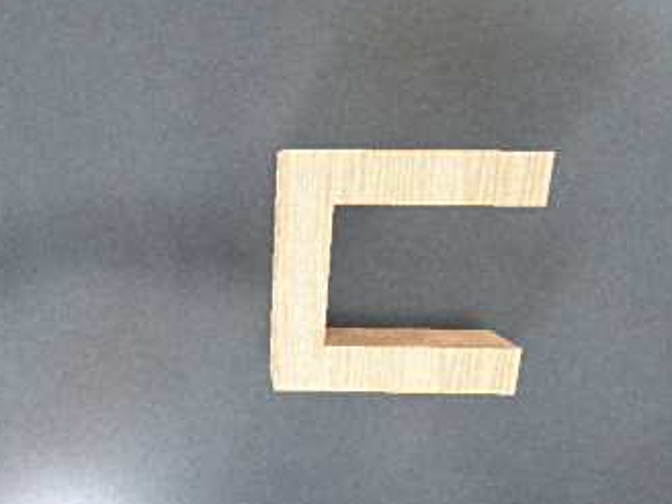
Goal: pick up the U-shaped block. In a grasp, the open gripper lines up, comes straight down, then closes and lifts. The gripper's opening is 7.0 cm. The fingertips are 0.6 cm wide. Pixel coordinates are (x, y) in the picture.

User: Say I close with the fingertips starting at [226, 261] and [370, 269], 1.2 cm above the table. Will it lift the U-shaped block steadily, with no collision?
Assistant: Yes.
